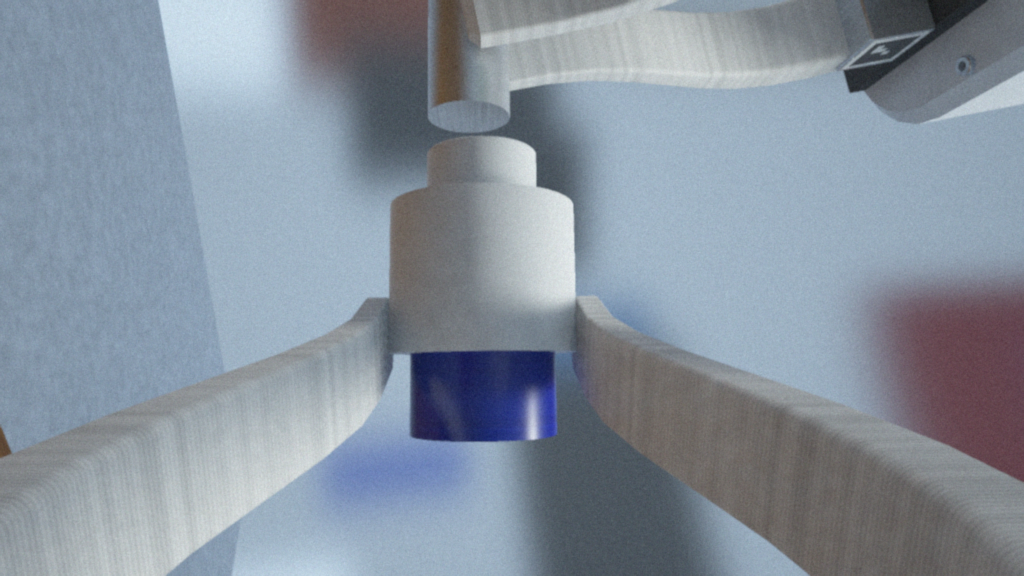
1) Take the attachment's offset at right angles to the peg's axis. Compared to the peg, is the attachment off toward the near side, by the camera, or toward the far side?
Toward the far side, 1.2 mm.

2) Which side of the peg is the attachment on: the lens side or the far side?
the far side

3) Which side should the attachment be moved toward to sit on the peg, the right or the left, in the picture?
left

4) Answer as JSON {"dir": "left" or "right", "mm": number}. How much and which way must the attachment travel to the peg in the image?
{"dir": "left", "mm": 2.6}
